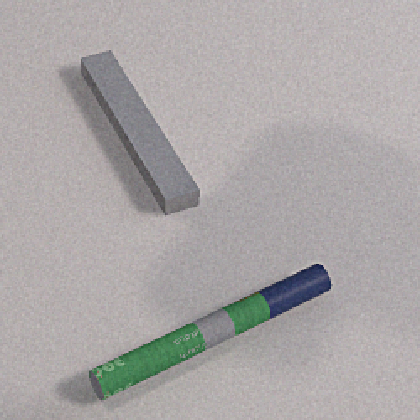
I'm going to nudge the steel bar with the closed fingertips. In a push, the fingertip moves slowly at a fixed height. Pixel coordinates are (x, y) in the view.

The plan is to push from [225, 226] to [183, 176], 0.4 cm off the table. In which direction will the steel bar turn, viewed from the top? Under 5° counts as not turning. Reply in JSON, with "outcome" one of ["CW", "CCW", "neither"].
{"outcome": "neither"}
